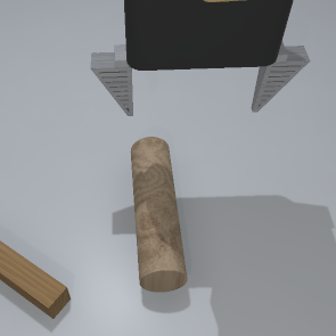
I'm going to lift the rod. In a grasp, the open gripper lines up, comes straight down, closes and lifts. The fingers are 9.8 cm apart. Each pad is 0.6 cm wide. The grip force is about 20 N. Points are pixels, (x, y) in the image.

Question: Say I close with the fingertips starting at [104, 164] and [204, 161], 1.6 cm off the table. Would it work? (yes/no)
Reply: yes
